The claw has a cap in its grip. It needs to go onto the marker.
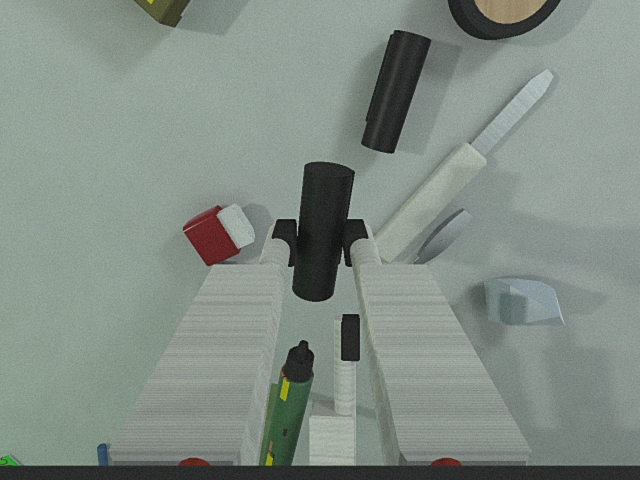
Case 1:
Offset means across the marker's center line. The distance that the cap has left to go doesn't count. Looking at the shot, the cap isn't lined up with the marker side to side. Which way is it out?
Left

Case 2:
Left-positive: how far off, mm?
1.4 mm

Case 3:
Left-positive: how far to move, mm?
-1.4 mm

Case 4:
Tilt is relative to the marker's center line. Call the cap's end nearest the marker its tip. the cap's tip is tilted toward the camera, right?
no

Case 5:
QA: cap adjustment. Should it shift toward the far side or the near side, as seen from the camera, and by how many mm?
Near side, 1.4 mm

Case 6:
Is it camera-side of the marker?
No.

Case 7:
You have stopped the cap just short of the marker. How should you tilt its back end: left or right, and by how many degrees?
Right, 4°

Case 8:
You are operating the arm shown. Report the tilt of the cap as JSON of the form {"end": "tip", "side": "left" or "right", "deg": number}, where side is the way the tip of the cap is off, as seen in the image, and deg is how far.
{"end": "tip", "side": "right", "deg": 4}
